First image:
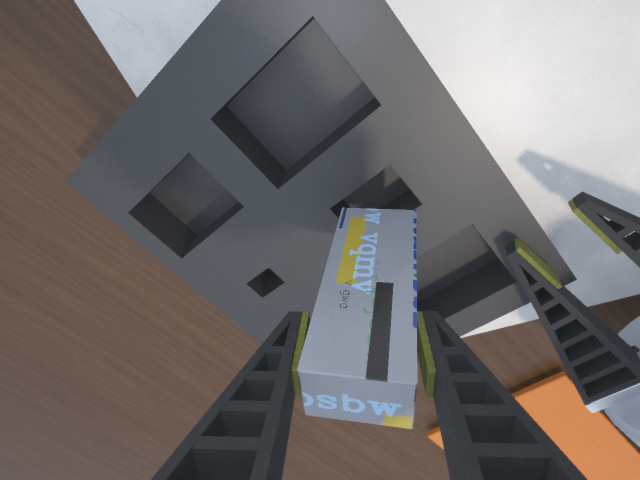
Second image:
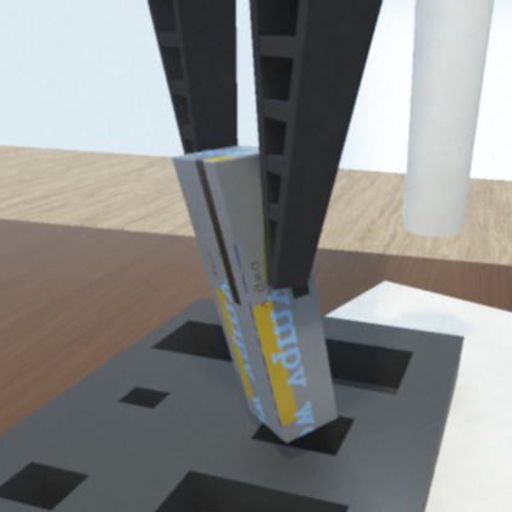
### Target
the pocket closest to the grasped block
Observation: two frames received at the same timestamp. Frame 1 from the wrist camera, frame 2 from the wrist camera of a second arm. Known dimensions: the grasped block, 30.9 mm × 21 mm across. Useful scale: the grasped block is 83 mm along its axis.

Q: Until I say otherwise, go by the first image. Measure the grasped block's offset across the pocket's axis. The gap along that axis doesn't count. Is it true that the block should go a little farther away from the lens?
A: No
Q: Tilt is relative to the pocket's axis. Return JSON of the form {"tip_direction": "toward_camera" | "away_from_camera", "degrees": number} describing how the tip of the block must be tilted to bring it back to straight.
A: {"tip_direction": "away_from_camera", "degrees": 4}
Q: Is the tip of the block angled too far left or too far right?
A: Too far right
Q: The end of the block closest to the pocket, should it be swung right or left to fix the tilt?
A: It should be swung left.
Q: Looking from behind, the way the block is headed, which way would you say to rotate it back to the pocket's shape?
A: Counterclockwise.
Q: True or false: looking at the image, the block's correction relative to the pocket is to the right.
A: False
